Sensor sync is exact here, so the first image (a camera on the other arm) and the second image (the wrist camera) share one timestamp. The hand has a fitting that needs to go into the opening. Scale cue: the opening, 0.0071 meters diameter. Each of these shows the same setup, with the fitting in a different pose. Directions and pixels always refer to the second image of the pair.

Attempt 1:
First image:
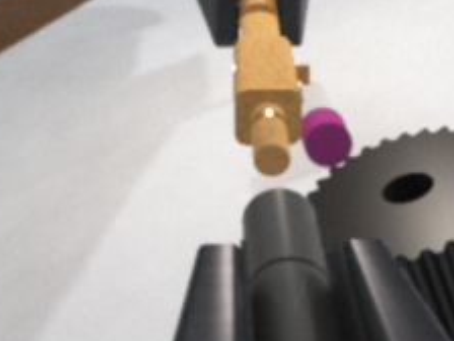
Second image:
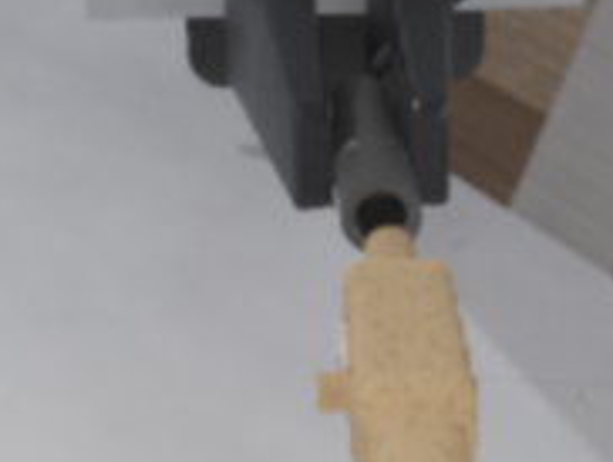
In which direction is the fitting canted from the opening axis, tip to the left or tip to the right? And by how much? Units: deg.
1.4° right

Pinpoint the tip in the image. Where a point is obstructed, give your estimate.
[389, 249]

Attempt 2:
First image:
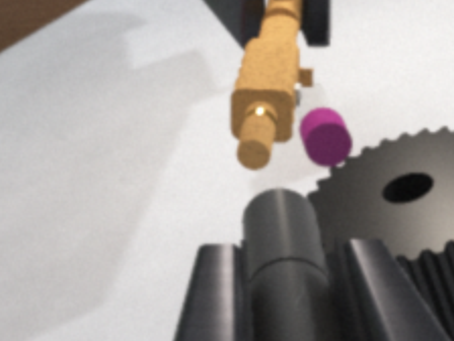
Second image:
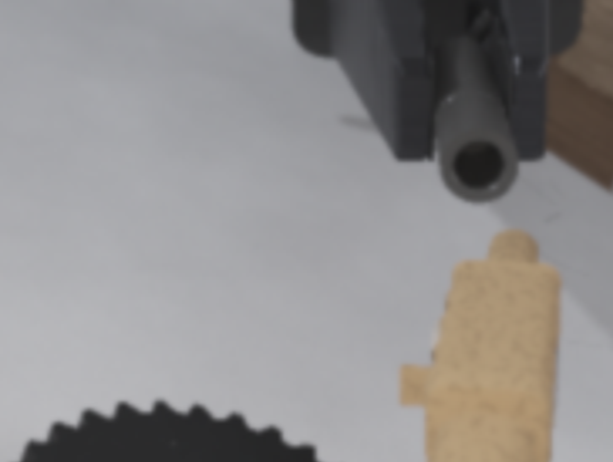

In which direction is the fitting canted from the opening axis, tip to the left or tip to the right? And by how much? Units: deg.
8.8° right

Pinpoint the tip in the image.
[514, 251]

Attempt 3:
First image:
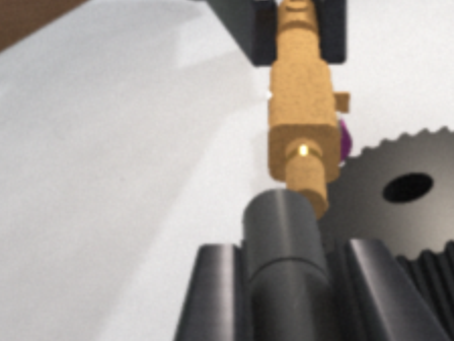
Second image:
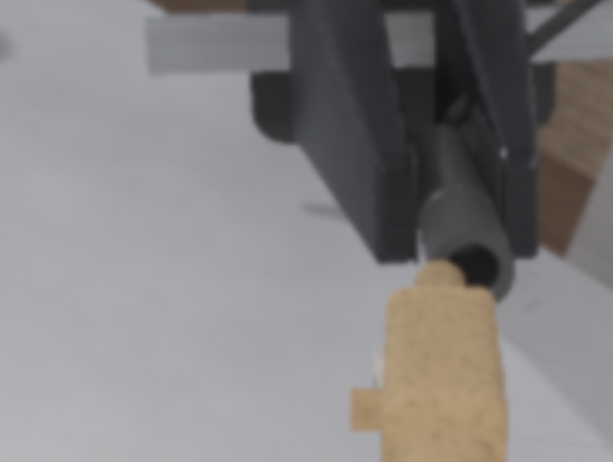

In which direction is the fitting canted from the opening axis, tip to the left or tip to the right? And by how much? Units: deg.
4.2° right

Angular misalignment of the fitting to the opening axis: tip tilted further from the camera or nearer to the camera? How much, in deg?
2.2° further

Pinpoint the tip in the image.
[439, 283]

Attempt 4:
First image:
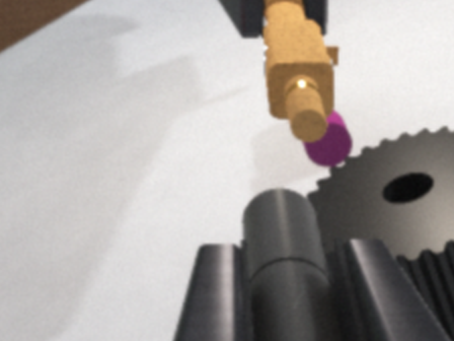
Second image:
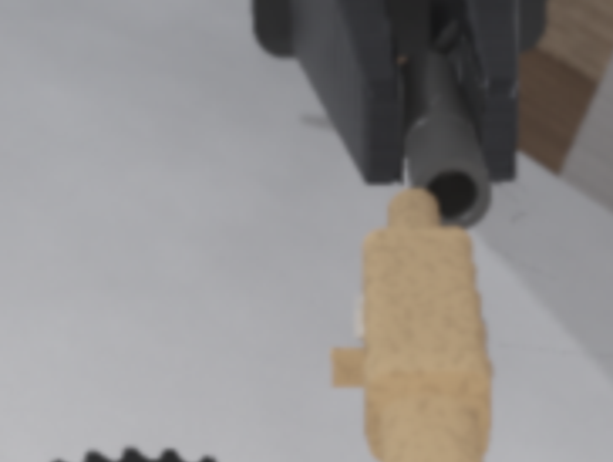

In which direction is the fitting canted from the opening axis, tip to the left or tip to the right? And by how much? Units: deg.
1.9° right

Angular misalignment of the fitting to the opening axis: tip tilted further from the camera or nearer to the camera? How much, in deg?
2.7° nearer

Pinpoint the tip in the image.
[412, 210]
